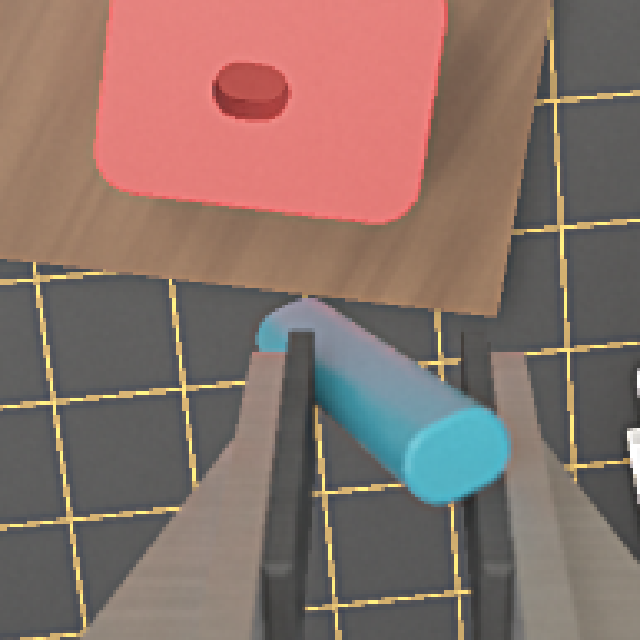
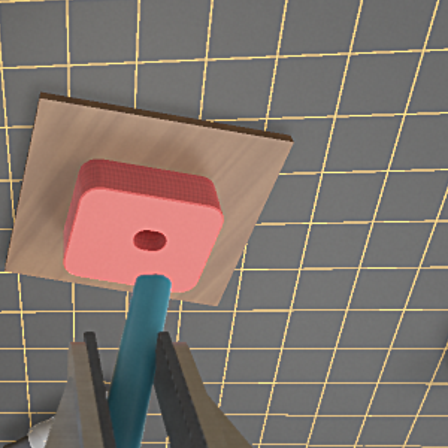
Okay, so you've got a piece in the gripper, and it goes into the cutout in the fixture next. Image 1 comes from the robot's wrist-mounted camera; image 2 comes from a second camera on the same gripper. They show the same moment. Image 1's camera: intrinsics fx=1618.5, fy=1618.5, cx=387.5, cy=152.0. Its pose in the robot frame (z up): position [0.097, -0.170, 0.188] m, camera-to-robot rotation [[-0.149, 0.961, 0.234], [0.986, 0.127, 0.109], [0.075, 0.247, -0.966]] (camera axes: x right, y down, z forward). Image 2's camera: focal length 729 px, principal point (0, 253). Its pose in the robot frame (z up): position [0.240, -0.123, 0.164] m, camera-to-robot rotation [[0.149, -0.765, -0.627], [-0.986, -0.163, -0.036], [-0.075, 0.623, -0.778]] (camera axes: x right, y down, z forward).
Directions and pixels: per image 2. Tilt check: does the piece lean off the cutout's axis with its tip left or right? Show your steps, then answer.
Tip at (153, 281)
30 mm back along its center line: (126, 407)
If it were straight, that would be at (169, 396)
The difference has a component of 44.4 px left
At about 5.85 px/mm, that's 44.4 / 5.85 = 7.6 mm
Its rear end leans asin(7.6 / 30) = 15° that way, so its tip points right
=> right
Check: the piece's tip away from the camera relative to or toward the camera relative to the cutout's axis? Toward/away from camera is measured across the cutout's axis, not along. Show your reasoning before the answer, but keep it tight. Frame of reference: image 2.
Image 2: tip at (153, 281), cutout at (149, 241)
Image 1: tip at (296, 332), cutout at (251, 92)
Let g be the gap along the axis, d the offset away from image 2's camera, and s the offset to the right in image 2
s ≈ -0.4 mm
In image 2 it looks 8.3 mm out along the axis: 0.62 g + 0.79 d = 8.3
In image 1 it looks 21.4 mm out along the axis: 0.21 g - 0.94 d + 0.27 s = 21.4
Solving: g = 33.1 mm, d = -15.5 mm
=> toward
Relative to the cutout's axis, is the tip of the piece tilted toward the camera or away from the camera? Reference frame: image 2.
toward
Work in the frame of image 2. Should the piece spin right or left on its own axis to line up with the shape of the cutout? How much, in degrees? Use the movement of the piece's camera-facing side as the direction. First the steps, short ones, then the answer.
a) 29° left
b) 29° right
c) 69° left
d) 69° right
Across its tip, its midline runs from (135, 282) to (171, 281)
Matched to the cutout, that would run from (136, 276) to (171, 287)
So it's rolled about 29° left
=> b
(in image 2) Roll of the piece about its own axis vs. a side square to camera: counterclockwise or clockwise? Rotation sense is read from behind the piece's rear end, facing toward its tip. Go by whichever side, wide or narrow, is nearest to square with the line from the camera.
counterclockwise
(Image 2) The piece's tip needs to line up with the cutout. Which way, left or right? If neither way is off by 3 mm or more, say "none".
none
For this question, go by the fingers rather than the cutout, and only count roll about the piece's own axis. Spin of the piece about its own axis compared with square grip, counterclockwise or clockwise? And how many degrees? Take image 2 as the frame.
counterclockwise, 22°
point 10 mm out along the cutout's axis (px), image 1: (250, 113)
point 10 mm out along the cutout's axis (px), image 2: (153, 266)
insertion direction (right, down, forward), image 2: [0.07, -0.62, 0.78]
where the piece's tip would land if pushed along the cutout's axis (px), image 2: (141, 190)
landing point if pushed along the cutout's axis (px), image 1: (290, 225)
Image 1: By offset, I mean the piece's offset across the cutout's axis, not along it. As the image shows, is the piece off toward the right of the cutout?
Yes
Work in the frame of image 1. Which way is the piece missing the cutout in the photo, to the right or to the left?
It's missing it to the right.
